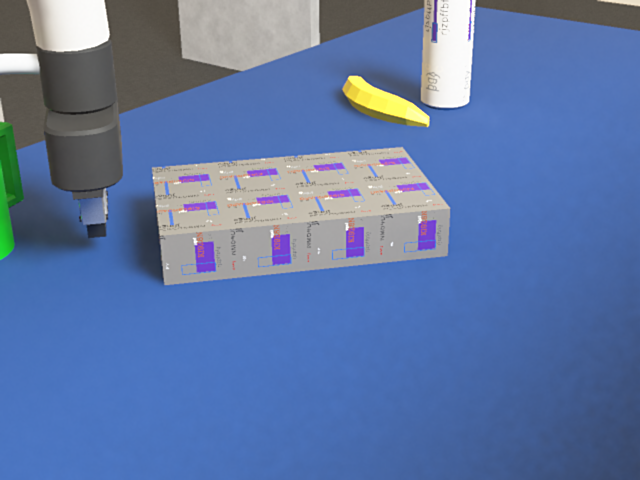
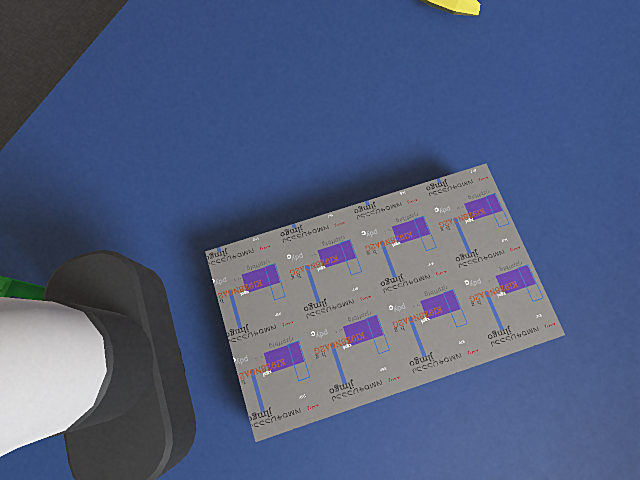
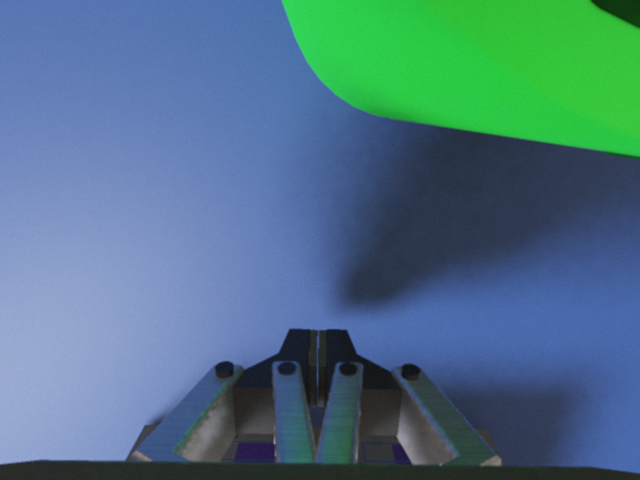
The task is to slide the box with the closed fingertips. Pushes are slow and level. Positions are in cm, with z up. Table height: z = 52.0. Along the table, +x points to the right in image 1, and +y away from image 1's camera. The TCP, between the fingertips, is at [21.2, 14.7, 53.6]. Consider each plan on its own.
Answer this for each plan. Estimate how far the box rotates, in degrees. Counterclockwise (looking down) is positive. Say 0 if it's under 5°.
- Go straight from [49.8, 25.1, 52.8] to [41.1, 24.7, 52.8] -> 11
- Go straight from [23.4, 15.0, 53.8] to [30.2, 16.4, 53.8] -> 0
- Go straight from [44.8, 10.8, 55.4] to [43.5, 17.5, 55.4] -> 21
